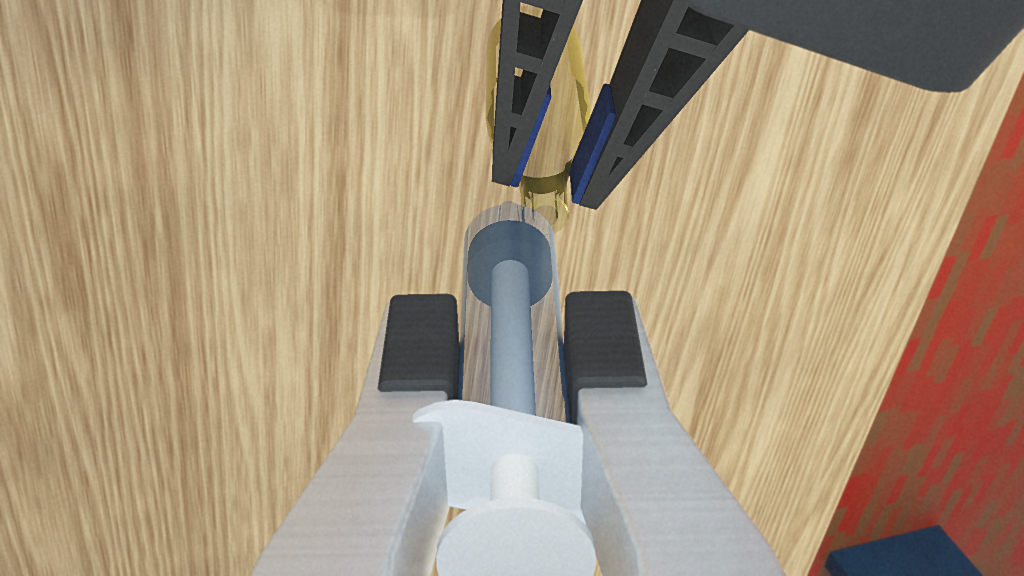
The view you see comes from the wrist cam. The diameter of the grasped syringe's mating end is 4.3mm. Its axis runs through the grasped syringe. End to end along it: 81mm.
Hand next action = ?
Shift the grasped syringe 7.0 mm right and 18.0 mm away from the camera. Then slide it straight in.
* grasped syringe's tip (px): (508, 209)
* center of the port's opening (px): (545, 216)
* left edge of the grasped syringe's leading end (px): (499, 209)
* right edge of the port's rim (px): (558, 215)
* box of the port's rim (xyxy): [532, 205, 558, 226]
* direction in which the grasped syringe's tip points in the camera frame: [-0.01, -0.58, 0.82]
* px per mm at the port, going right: 4.8
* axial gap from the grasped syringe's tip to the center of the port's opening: 26.7 mm
